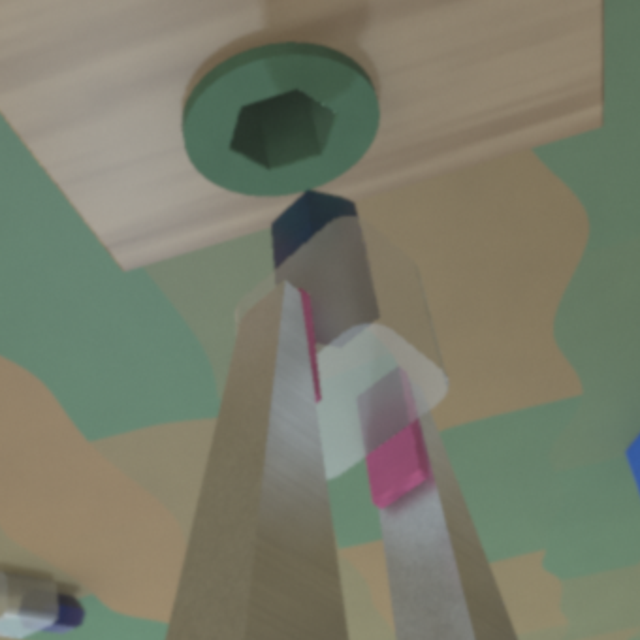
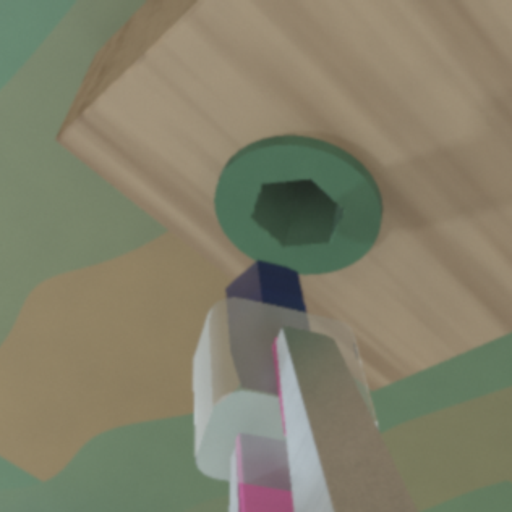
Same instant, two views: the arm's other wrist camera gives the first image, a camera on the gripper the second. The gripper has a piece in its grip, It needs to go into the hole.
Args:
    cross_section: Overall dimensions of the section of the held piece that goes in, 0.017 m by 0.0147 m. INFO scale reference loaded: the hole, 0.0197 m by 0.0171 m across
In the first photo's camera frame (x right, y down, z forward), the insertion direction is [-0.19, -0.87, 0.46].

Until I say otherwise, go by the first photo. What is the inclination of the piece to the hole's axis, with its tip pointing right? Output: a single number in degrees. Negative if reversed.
3
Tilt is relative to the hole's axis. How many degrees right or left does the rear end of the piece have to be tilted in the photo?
3° right.
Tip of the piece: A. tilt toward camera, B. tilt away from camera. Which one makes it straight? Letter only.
A
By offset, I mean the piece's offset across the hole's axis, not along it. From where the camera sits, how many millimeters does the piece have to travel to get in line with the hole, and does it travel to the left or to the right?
2 mm, to the left
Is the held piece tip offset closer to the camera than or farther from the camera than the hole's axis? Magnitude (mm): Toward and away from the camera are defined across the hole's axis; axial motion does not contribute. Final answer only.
8 mm farther
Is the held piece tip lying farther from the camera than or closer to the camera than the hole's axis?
farther
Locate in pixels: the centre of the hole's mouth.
(283,131)
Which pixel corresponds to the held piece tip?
(316,217)
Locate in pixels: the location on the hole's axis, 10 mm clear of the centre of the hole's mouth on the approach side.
(292,175)
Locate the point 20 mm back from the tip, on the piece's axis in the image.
(325,284)
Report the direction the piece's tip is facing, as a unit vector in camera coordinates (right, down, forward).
[-0.09, -0.66, 0.74]
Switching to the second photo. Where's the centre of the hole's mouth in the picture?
(296,215)
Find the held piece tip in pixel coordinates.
(264,284)
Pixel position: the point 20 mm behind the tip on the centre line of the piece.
(272,341)
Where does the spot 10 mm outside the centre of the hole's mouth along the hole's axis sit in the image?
(289,249)
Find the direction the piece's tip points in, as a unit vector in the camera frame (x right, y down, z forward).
[-0.09, -0.66, 0.74]
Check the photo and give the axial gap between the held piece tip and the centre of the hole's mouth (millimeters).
14
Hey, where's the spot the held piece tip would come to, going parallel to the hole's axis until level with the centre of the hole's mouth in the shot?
(275,236)
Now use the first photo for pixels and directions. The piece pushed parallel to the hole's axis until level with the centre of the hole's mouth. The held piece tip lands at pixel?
(302,157)
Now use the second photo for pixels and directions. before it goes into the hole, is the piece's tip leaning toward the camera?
no
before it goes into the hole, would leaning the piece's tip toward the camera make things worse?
no
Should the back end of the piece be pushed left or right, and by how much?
Left, 12°
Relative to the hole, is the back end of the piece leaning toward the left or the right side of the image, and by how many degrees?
Toward the right side, 12 degrees
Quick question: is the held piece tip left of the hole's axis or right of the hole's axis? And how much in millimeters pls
3 mm left
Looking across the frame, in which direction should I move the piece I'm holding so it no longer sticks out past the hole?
To the right.
